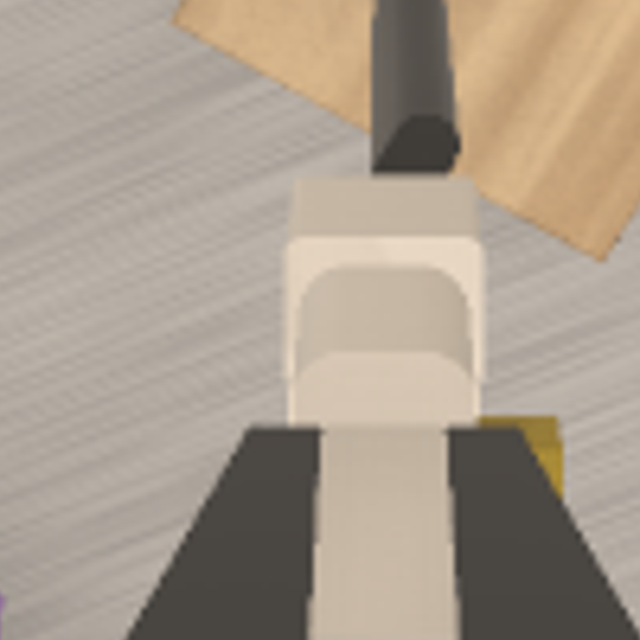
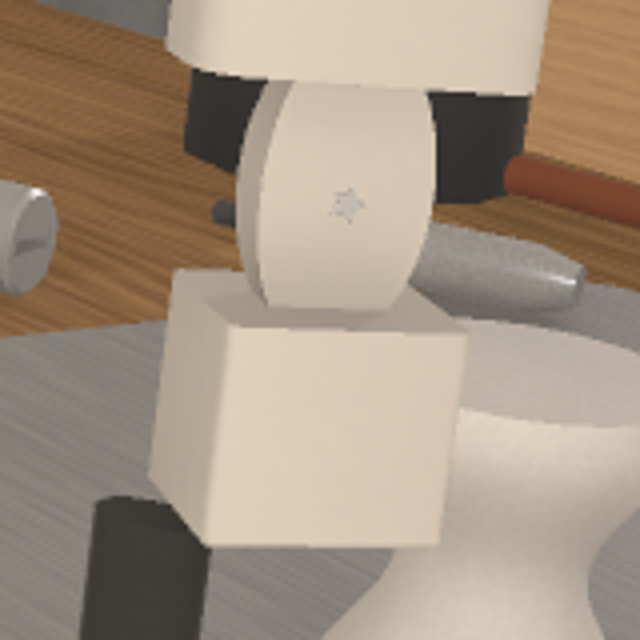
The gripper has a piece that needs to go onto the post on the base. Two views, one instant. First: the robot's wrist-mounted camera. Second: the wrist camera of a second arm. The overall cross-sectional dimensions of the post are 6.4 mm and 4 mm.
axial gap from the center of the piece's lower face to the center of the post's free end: 0.8 mm
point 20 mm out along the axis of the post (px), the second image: [202, 139]
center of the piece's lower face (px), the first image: [384, 280]
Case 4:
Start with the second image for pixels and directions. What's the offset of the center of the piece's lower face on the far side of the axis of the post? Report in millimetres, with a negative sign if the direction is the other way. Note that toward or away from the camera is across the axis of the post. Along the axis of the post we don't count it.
0.7
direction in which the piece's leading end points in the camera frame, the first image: [0.00, -0.21, 0.98]
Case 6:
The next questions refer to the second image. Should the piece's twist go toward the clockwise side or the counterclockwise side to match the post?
clockwise
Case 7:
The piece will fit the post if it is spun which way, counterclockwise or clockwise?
clockwise
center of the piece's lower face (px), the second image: [290, 513]
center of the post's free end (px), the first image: [415, 164]
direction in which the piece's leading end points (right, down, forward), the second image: [-0.13, 0.97, 0.22]
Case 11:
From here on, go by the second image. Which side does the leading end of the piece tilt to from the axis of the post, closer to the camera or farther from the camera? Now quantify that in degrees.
0 degrees
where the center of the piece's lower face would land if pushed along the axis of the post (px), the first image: [384, 276]
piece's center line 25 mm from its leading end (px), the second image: [355, 42]
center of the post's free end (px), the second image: [154, 514]
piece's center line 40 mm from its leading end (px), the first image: [384, 594]
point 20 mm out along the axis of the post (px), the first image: [419, 281]
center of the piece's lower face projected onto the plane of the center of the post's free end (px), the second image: [288, 527]
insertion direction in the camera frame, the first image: [0.00, -0.21, 0.98]
